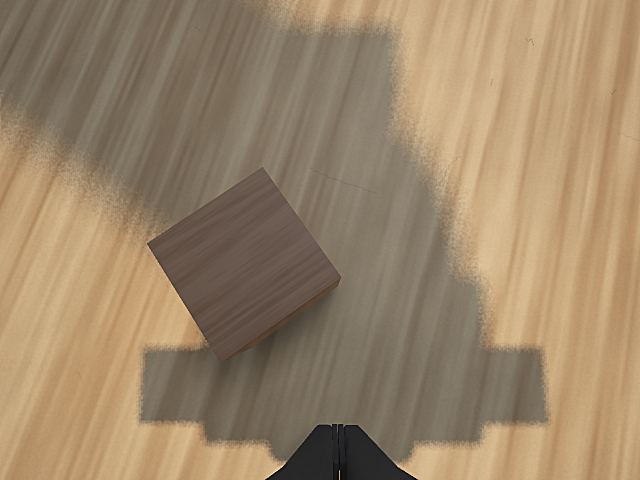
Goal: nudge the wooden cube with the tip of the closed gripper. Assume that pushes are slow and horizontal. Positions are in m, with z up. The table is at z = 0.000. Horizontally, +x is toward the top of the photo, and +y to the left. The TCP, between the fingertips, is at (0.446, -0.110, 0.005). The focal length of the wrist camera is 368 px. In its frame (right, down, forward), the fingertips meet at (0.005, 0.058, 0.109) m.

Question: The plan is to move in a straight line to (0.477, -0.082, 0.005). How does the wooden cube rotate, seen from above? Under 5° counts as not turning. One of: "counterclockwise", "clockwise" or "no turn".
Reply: clockwise

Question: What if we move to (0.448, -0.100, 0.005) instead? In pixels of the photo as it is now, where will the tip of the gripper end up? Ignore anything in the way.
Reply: (303, 426)
